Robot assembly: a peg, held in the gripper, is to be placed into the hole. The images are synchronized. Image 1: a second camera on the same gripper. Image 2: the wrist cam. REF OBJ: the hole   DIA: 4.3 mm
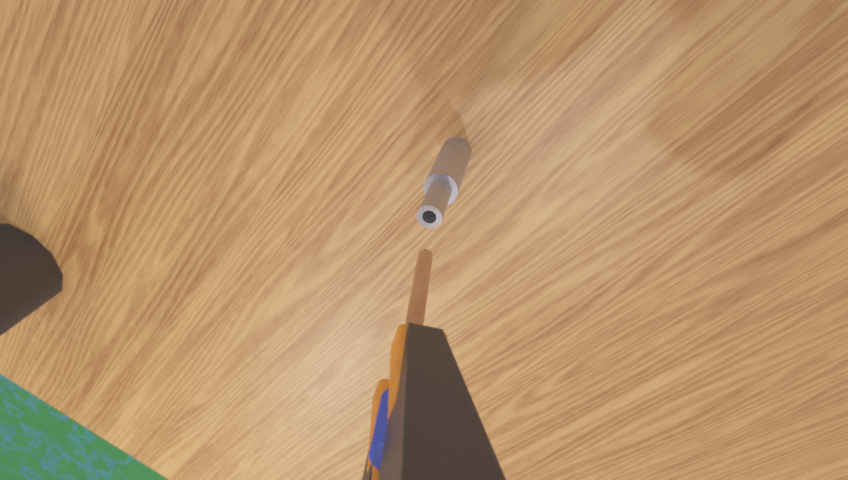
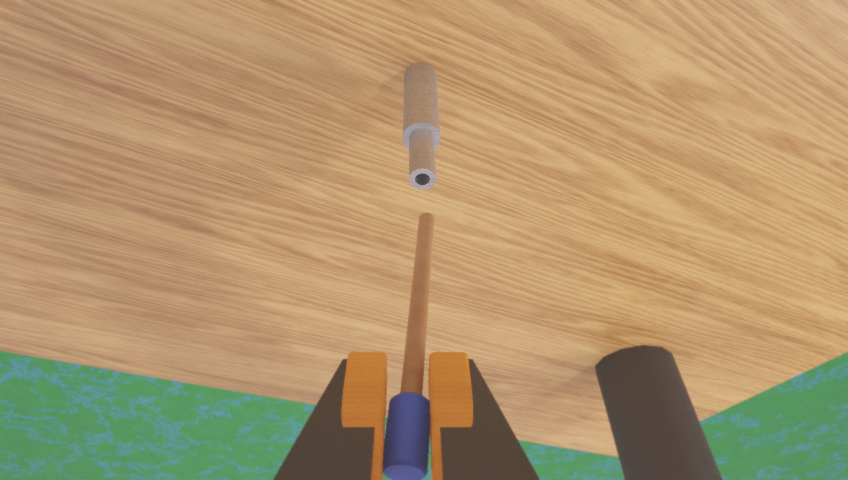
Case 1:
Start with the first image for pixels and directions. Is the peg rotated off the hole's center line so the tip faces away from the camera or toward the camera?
Away

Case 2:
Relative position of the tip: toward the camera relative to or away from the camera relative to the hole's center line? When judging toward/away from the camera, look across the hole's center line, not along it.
Away

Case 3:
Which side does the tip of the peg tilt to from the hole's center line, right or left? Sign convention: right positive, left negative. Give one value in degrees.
-6

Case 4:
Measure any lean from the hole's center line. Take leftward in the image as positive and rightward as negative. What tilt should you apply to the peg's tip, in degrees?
-6°
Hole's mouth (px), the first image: (429, 217)
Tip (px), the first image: (425, 255)
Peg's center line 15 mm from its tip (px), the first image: (420, 285)
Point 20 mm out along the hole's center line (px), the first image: (414, 251)
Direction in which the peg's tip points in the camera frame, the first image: [0.08, -0.47, 0.88]
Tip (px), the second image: (426, 218)
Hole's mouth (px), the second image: (422, 179)
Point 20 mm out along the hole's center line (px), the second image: (423, 230)
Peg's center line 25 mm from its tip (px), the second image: (420, 290)
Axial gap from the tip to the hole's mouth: 18.6 mm
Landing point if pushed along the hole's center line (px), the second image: (425, 171)
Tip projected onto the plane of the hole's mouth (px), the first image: (437, 222)

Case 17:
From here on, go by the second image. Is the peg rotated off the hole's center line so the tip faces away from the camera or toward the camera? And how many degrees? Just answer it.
Away, 6 degrees

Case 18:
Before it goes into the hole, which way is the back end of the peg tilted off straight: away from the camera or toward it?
The back end is tilted 6° toward the camera.
